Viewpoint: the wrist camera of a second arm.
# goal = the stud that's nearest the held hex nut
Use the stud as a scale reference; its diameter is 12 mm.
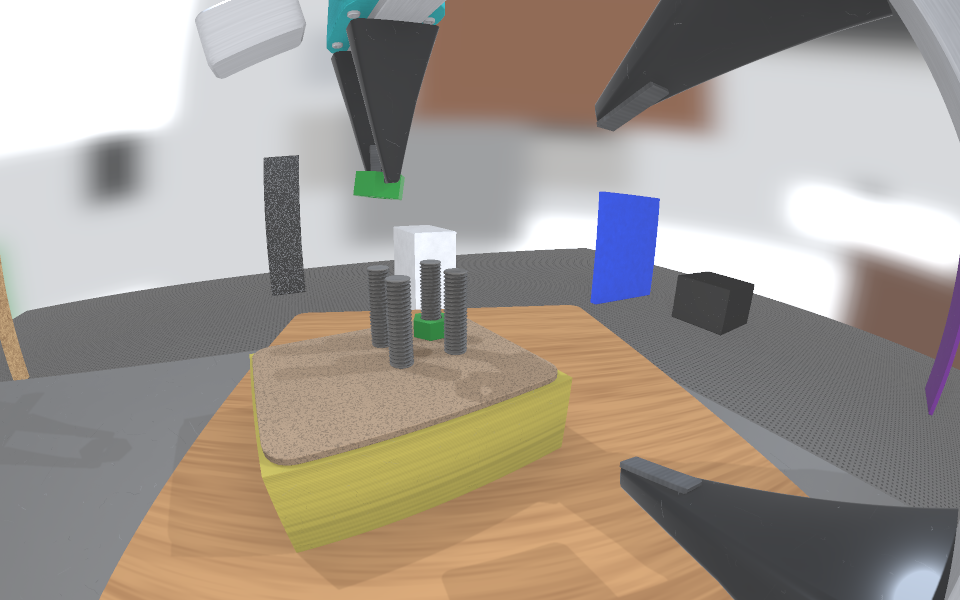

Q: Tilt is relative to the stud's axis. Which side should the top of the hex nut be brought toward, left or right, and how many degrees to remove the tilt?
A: Left, 7°
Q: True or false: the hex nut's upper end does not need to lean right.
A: true
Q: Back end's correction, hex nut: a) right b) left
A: b
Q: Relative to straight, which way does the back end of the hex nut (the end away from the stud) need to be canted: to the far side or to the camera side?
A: Camera side
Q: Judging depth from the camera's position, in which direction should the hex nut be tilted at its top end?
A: Toward the camera's position
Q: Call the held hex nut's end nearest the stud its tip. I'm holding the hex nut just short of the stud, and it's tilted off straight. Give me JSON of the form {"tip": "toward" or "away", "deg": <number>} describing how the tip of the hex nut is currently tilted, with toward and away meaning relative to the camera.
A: {"tip": "toward", "deg": 3}
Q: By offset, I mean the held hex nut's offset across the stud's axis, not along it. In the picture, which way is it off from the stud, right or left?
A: left
